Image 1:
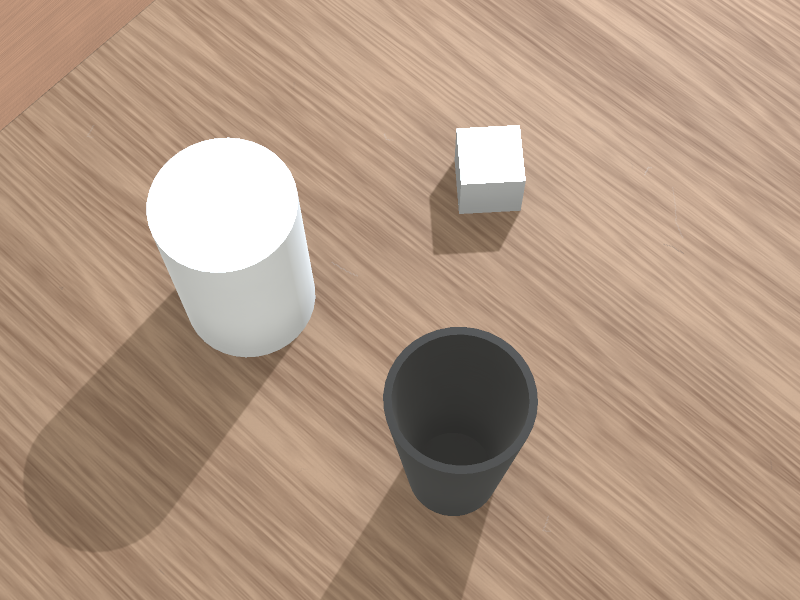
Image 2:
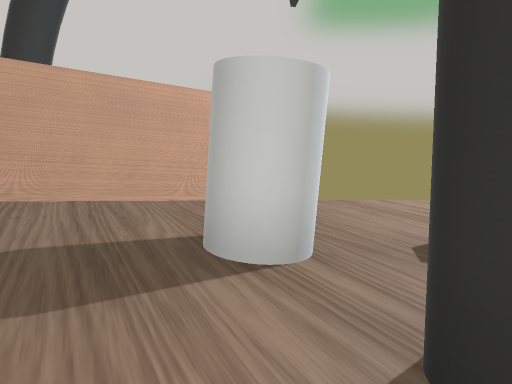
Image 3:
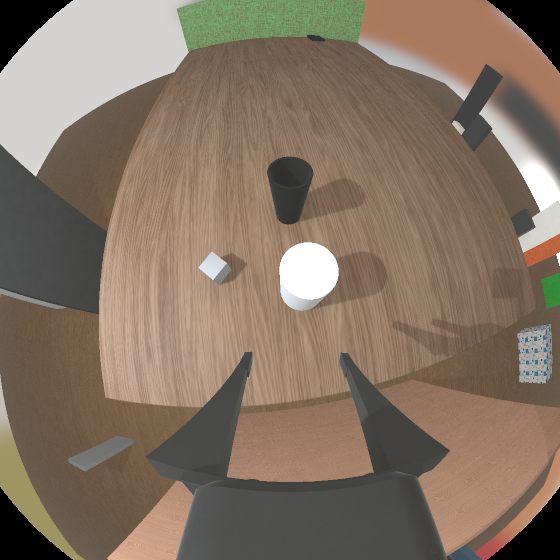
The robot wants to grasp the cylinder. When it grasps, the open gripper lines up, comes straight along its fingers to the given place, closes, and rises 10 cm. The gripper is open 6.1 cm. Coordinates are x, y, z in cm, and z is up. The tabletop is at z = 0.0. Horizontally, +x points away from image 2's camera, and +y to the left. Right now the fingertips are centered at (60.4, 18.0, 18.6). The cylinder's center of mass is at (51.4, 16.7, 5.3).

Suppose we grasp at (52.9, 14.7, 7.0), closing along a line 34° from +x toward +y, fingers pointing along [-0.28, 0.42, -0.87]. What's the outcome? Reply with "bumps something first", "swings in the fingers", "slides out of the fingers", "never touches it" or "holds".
slides out of the fingers
